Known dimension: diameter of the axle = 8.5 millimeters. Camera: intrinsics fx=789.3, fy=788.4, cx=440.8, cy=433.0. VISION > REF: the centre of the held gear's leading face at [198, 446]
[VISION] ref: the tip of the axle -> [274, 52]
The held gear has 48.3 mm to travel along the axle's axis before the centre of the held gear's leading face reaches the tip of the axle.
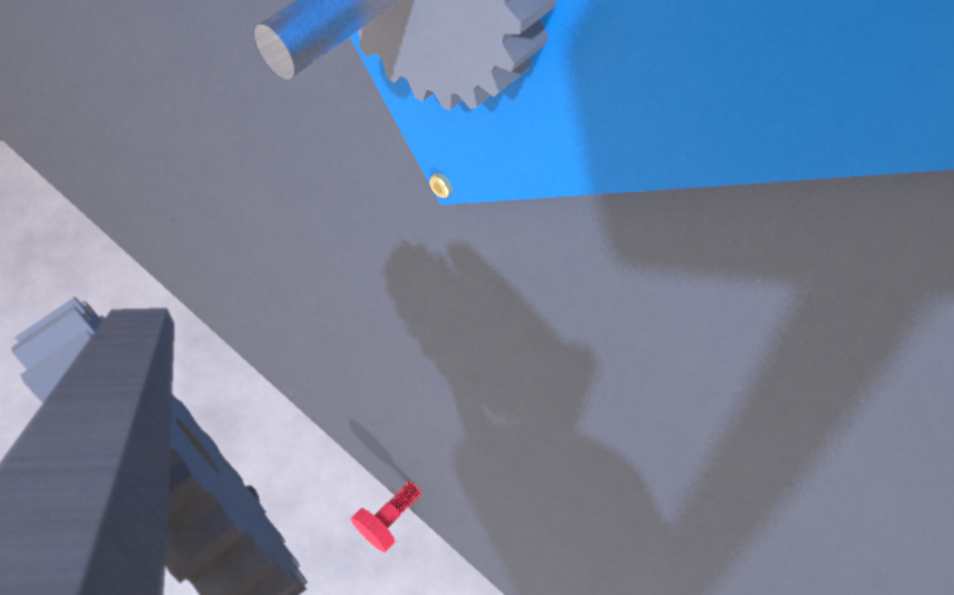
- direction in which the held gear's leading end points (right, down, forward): [0.78, -0.60, 0.15]
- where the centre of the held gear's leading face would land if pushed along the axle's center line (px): [431, 243]
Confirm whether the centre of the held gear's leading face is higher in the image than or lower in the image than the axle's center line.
lower
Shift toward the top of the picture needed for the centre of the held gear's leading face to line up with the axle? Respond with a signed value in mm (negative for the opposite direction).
+36.2
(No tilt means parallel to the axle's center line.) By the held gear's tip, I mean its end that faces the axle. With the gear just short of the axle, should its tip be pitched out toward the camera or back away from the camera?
Back away from the camera
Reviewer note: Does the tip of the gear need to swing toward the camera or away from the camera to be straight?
The tip needs to swing 12° away from the camera.
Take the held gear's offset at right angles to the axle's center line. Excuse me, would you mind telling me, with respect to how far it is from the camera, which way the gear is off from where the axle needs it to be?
Too near the camera
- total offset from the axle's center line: 36.7 mm
